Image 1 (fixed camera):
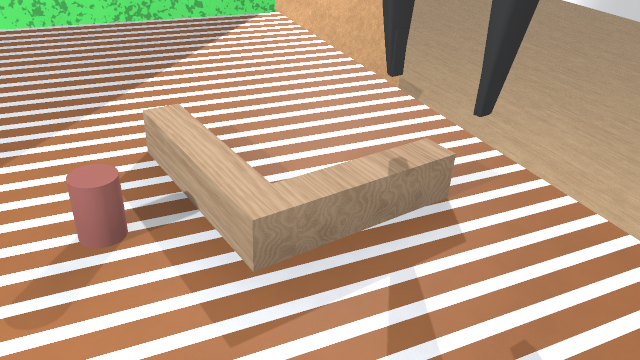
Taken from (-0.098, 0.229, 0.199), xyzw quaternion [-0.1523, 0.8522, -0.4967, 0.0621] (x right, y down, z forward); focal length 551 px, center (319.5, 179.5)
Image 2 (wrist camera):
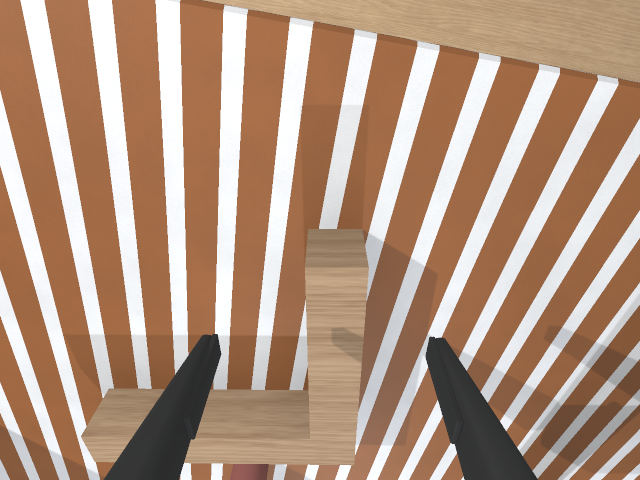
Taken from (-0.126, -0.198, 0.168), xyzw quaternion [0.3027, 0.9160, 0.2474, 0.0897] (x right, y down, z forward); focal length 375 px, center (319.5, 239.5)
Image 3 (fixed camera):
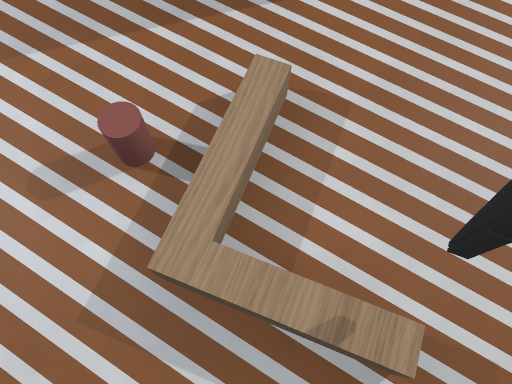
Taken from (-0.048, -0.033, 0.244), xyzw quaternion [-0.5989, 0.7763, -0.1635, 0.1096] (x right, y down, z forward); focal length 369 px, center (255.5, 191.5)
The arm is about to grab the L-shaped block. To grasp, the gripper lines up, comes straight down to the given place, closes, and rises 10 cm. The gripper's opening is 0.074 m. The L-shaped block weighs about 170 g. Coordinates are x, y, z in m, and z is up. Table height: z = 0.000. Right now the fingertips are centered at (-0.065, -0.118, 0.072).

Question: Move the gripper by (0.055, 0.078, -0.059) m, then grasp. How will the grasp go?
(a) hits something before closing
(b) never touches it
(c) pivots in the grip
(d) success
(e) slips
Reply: d

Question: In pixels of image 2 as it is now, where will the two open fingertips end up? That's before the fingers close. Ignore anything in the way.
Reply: (268, 383) and (387, 385)

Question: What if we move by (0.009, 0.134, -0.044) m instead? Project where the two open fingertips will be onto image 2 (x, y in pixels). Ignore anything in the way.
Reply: (381, 423) and (503, 425)
